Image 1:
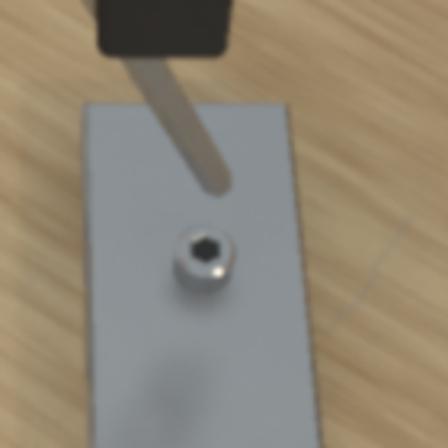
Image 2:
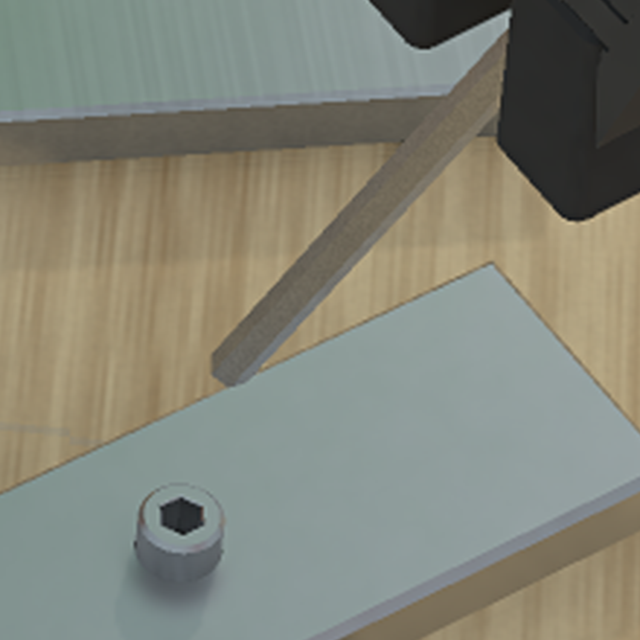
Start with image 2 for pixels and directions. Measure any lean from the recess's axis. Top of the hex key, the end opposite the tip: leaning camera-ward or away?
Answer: Camera-ward
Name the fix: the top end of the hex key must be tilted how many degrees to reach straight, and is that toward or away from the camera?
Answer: 4.6 degrees away from the camera
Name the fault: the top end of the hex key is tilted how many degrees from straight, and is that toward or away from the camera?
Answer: 4.6 degrees toward the camera
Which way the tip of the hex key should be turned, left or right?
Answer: It should be turned to the right.
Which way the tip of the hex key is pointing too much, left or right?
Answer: It points too much to the left.
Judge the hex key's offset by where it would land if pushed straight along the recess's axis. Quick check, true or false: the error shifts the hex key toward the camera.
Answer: False
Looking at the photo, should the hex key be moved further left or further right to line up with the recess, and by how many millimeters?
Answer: Further left, 1.9 mm
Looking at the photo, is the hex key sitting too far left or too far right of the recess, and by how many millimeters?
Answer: Too far right, 1.9 mm
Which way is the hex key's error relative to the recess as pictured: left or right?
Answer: Right
